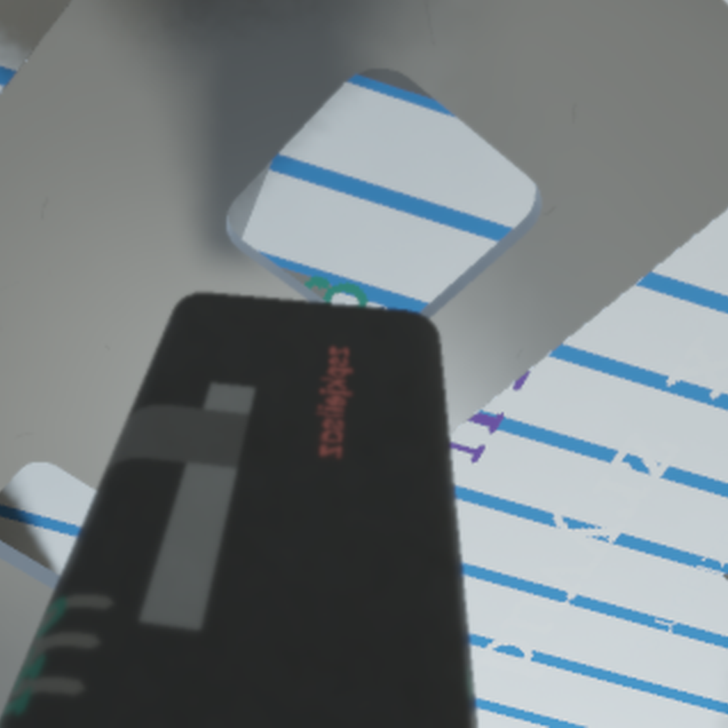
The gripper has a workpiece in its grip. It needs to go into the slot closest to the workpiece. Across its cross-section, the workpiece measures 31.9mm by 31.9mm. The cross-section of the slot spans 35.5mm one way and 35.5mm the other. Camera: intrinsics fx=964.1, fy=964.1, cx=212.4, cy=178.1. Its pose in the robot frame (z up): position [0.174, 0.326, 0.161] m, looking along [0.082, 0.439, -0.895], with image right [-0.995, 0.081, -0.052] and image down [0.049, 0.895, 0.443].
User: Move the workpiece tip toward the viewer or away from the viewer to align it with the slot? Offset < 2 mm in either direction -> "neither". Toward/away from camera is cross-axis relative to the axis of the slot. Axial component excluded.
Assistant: toward
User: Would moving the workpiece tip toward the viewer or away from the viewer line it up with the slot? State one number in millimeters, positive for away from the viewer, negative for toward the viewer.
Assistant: -9.7
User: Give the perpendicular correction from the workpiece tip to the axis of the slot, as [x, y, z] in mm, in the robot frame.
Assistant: [-13.1, -10.8, 0.0]
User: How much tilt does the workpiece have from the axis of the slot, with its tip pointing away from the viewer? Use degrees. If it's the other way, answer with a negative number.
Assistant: 6
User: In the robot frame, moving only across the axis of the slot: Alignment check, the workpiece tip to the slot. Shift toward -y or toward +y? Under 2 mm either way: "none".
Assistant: -y
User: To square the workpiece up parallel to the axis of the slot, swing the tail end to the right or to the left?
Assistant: right
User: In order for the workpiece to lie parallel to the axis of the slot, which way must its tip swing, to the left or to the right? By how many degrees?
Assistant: 6° left
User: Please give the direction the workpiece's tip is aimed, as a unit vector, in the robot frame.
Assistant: [-0.11, 0.09, -0.99]
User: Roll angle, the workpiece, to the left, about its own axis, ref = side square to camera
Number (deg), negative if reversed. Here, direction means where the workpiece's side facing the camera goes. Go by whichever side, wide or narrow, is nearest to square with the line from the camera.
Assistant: 5
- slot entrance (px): (381, 215)
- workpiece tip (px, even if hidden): (299, 412)
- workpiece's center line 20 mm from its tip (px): (283, 524)
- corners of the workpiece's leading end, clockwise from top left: (177, 291), (437, 314), (415, 526), (178, 498)
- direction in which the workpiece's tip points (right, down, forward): [0.17, -0.36, 0.92]
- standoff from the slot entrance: 29.5 mm
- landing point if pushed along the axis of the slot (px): (293, 282)
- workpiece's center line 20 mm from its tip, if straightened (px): (304, 538)
